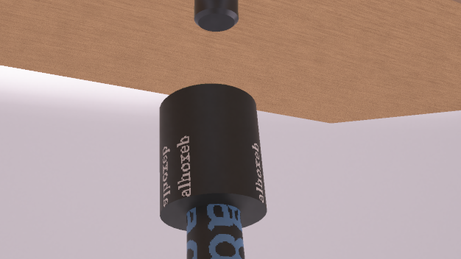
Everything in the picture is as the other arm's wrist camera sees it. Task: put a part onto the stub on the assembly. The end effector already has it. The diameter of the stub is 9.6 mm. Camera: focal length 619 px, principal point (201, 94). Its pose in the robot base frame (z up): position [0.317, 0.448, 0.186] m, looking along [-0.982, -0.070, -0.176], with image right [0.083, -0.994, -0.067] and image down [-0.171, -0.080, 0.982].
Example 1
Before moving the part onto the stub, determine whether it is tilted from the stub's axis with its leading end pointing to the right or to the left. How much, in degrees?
left, 2.5°
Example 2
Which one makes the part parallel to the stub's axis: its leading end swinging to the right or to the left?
right
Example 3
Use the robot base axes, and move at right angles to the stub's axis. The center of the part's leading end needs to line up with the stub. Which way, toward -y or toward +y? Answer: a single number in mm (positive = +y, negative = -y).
-2.0
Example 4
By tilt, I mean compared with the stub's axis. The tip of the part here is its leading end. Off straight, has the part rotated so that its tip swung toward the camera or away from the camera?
Away from the camera
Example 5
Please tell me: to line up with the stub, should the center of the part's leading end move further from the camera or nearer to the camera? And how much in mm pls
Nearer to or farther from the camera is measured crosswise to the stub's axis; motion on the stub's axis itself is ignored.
further, 0.5 mm
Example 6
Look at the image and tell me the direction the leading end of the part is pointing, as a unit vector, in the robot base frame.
[-0.38, 0.07, -0.92]
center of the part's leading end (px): (207, 109)
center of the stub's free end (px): (216, 22)
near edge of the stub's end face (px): (216, 13)
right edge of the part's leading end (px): (256, 106)
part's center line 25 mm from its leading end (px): (214, 228)
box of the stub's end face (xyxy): [198, 13, 234, 31]
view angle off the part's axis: 59.4°
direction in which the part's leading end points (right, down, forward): [-0.04, -0.85, 0.53]
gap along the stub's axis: 20.1 mm
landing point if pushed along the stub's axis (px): (207, 21)
